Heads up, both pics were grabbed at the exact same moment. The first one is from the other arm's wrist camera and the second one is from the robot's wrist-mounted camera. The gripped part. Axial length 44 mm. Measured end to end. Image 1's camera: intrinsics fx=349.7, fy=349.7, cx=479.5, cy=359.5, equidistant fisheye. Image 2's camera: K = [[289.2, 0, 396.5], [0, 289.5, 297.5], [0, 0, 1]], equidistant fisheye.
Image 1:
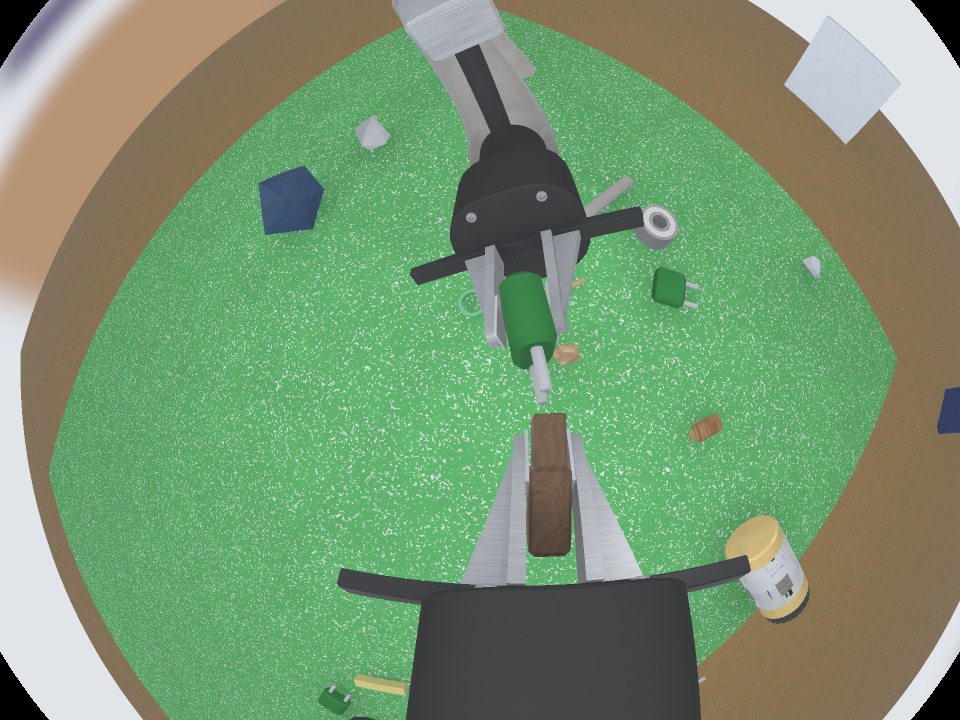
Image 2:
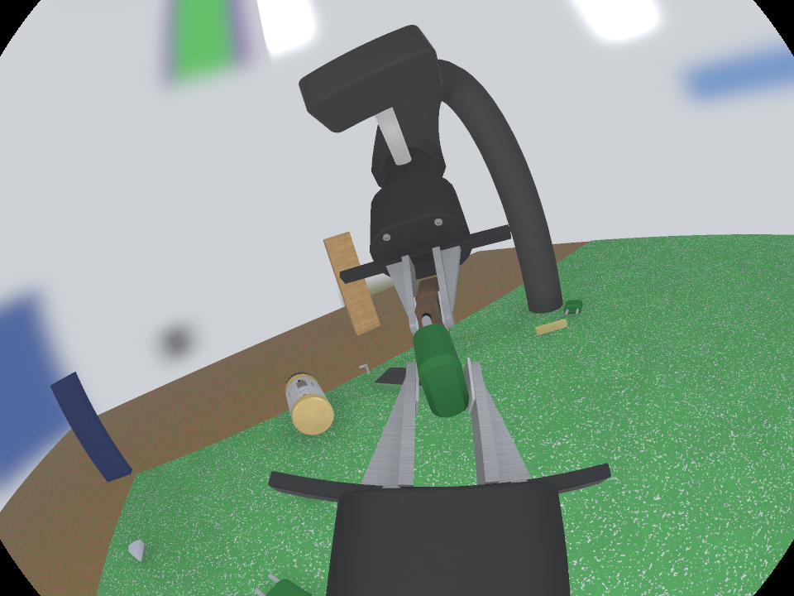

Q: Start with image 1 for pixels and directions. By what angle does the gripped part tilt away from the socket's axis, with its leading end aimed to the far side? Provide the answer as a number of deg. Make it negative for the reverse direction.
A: -3

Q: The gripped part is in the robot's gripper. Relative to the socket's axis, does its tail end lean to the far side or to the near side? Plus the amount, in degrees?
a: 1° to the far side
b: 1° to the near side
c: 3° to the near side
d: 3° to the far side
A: d

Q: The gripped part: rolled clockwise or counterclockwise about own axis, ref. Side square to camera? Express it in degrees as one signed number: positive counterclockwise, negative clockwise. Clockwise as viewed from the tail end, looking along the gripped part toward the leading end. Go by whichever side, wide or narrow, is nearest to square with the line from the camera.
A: 6

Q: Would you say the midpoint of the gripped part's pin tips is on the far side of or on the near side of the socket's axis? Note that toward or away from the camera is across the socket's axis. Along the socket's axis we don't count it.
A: Near side

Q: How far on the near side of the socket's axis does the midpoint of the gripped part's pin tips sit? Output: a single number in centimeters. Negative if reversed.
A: 0.27

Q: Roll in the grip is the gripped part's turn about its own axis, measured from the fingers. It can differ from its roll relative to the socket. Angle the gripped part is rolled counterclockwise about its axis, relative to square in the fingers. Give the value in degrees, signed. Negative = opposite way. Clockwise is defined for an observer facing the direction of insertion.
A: 16

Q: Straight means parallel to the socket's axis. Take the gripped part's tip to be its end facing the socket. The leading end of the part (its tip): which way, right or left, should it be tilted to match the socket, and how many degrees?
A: Left, 11°

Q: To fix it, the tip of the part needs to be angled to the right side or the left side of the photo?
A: It needs to be angled to the left side.
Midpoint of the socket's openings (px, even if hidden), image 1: [546, 418]
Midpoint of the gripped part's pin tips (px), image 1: [544, 397]
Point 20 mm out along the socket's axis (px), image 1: [544, 363]
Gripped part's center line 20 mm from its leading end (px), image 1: [532, 346]
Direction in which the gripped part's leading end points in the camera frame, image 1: [0.16, 0.92, -0.35]
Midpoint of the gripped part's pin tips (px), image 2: [430, 335]
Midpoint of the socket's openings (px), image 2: [431, 333]
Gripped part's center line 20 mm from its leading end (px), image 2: [437, 357]
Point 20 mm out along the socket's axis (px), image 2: [429, 353]
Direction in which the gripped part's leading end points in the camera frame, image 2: [-0.04, -0.39, 0.92]
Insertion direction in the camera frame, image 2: [0.16, -0.37, 0.91]
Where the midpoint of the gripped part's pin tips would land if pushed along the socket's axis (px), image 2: [431, 328]
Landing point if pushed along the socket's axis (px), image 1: [544, 417]

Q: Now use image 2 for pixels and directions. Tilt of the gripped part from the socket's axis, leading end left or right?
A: Left

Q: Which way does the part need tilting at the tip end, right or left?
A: Right
